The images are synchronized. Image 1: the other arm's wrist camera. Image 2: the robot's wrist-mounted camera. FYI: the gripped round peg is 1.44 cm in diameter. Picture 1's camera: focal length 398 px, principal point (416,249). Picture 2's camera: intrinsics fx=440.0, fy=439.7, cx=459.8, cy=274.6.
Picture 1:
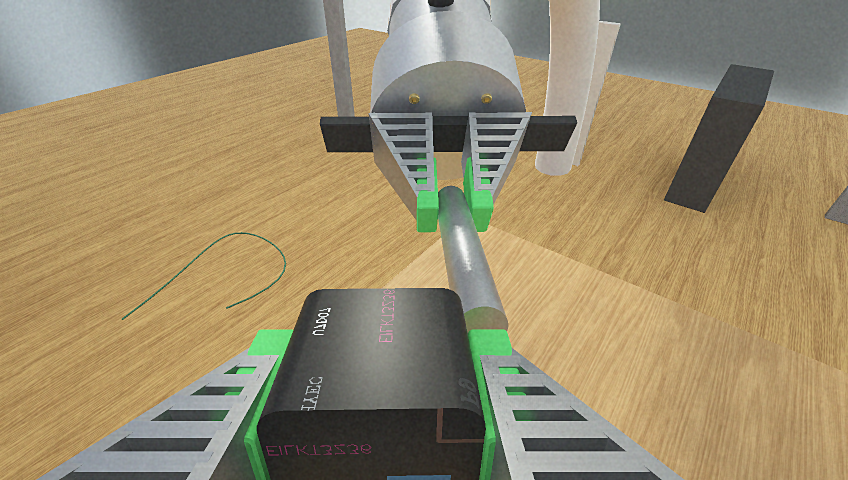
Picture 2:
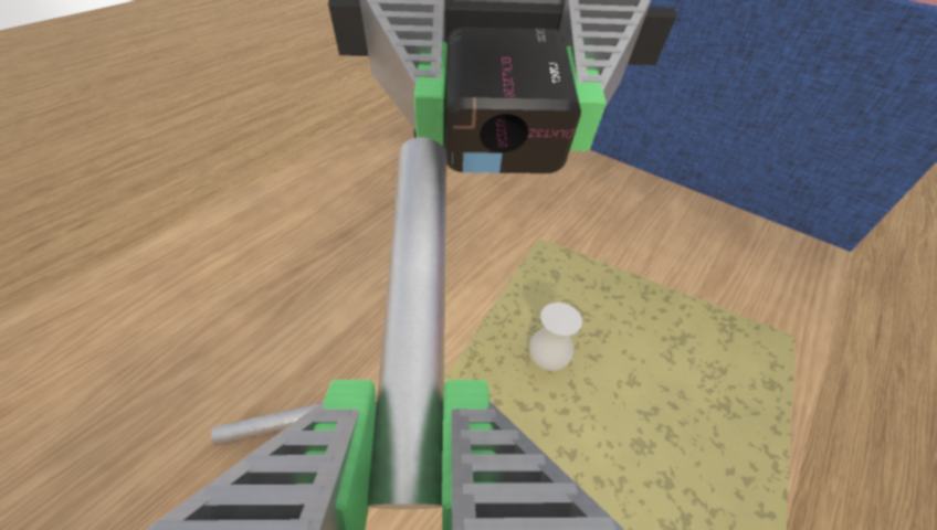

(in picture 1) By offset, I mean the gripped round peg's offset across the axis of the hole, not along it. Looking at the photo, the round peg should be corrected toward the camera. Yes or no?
Yes
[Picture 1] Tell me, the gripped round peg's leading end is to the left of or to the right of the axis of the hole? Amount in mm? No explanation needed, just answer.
right, 23.3 mm
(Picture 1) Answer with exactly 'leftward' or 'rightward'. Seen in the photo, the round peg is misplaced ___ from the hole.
rightward
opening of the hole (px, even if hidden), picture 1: (393,318)
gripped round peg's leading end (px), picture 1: (482,327)
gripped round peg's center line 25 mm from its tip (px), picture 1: (469,278)
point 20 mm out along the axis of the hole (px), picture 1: (395,276)
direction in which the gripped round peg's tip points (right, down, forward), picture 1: [0.02, 0.48, -0.88]
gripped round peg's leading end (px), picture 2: (423,156)
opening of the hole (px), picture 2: (504,134)
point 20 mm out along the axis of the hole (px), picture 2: (508,184)
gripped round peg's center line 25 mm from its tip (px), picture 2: (419,221)
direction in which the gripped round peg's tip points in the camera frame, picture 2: [-0.01, -0.85, 0.52]
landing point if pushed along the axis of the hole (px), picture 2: (423,148)
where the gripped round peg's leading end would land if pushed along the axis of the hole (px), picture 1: (484,335)
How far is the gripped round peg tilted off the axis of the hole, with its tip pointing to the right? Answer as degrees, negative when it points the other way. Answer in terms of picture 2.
0
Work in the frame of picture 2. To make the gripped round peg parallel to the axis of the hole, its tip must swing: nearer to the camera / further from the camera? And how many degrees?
0°
